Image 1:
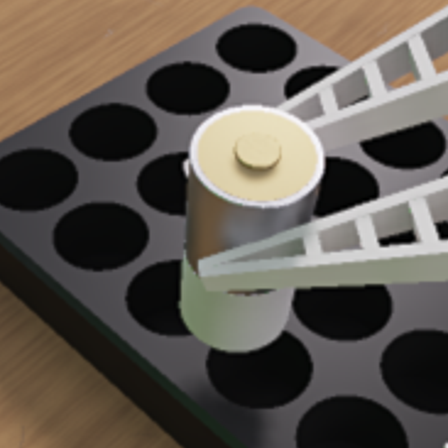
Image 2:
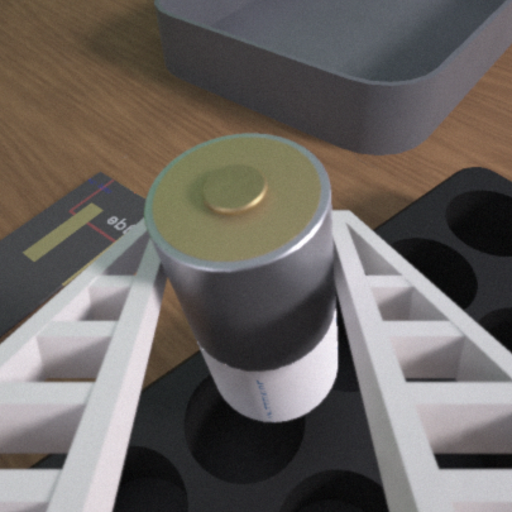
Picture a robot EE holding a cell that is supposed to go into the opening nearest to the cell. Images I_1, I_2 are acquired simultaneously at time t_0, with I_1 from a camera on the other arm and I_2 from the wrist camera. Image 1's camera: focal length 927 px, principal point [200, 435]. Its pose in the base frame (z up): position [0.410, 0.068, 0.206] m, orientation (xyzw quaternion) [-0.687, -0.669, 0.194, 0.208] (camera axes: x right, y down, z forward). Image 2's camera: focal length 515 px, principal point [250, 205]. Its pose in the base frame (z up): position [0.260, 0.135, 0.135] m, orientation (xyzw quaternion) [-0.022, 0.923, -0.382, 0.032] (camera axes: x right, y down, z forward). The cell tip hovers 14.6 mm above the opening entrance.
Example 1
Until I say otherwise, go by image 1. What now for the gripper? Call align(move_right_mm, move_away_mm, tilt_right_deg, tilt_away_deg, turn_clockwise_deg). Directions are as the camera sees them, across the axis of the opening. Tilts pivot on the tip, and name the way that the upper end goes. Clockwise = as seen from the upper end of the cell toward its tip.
align(7.3, -5.7, -3, 5, 0)
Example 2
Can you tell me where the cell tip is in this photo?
[234, 306]
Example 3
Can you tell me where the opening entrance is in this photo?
[259, 365]
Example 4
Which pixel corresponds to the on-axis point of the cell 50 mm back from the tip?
[257, 153]
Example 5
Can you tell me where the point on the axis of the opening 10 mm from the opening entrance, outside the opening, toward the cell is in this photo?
[262, 339]
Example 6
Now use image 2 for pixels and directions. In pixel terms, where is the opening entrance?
[244, 418]
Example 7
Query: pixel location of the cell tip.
[274, 359]
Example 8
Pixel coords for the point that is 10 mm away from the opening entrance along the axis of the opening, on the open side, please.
[242, 398]
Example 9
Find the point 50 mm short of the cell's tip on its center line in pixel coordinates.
[235, 192]
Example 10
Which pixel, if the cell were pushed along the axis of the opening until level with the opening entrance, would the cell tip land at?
[275, 390]
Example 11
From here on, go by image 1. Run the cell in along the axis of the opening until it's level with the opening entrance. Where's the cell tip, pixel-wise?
[232, 345]
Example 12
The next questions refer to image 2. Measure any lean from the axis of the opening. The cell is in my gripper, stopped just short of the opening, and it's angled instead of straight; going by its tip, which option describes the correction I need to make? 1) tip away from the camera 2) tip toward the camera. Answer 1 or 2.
2
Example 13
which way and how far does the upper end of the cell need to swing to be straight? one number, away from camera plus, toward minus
+2°
